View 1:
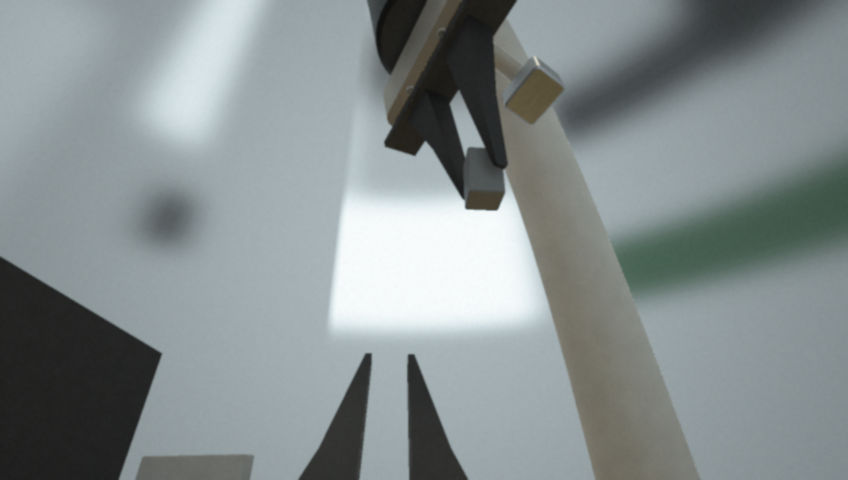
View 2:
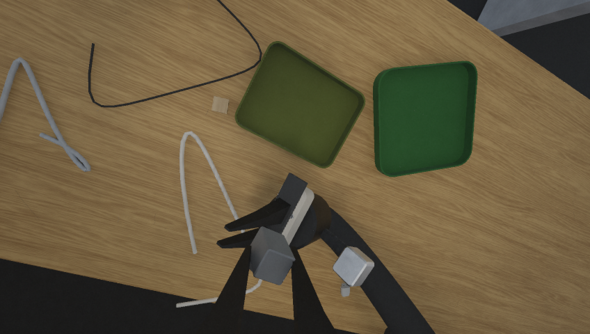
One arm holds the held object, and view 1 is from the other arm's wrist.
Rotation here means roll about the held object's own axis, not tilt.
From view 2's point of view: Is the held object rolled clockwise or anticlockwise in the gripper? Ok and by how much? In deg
27.2° clockwise
